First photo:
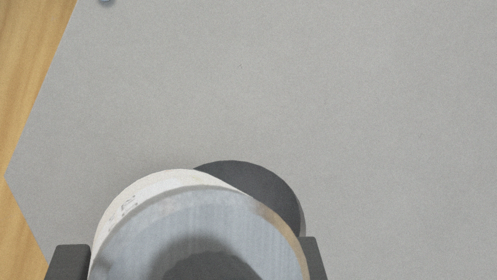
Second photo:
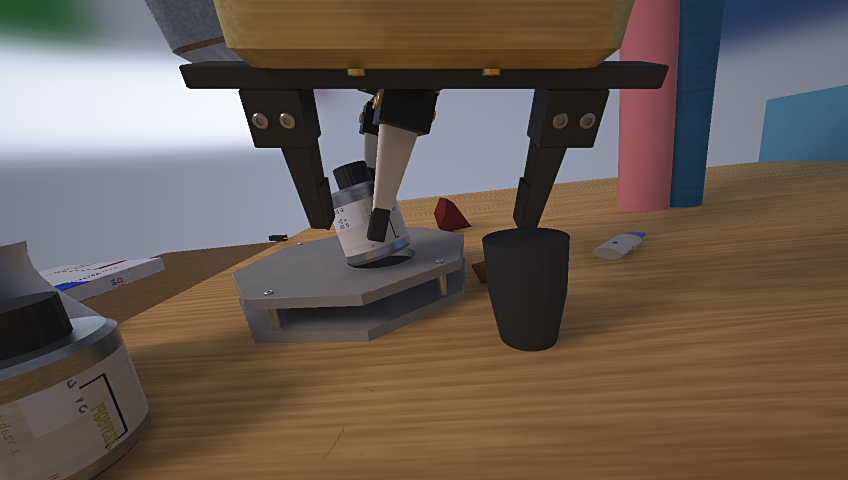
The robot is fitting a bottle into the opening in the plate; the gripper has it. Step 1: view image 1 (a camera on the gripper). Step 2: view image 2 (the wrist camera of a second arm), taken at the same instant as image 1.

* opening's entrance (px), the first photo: (227, 238)
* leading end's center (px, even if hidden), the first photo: (174, 242)
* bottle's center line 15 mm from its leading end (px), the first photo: (184, 261)
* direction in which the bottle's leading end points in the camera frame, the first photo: [-0.29, -0.04, 0.96]
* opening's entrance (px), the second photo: (381, 256)
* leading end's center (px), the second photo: (381, 254)
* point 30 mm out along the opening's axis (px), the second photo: (374, 207)
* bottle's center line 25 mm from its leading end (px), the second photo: (365, 212)
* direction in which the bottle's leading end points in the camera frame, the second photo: [0.32, 0.94, 0.13]
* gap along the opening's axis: 5.2 mm
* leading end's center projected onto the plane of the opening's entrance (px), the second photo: (382, 263)
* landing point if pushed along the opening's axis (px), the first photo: (174, 233)
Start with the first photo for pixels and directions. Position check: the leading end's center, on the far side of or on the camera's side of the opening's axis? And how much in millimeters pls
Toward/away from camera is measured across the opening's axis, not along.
2.9 mm to the camera's side
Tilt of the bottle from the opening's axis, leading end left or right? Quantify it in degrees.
10 deg left
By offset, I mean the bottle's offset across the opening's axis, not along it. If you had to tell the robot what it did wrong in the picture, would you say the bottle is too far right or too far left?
I'd say it's too far left.
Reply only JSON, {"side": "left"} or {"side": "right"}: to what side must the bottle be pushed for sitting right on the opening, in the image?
{"side": "right"}
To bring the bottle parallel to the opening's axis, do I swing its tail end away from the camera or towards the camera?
away
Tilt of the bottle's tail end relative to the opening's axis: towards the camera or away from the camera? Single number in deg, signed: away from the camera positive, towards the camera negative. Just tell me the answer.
-10
